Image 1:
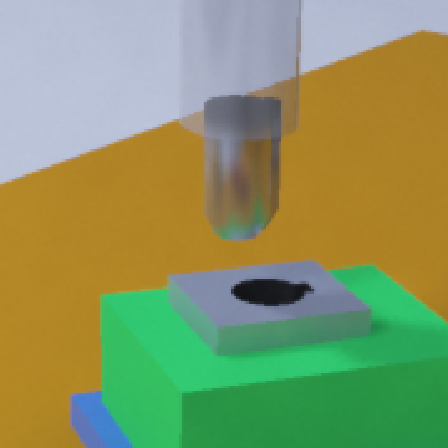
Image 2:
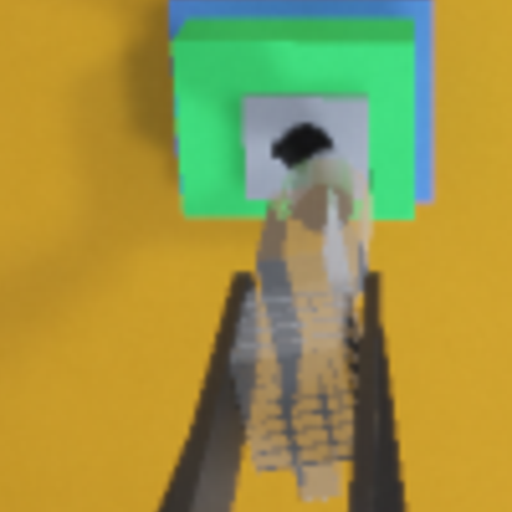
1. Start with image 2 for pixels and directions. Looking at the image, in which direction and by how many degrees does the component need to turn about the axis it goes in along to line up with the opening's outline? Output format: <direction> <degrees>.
clockwise 8.9
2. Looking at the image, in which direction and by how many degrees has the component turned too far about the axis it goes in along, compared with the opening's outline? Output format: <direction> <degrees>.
counterclockwise 8.9
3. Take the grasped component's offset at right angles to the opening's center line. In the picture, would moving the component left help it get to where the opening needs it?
Yes
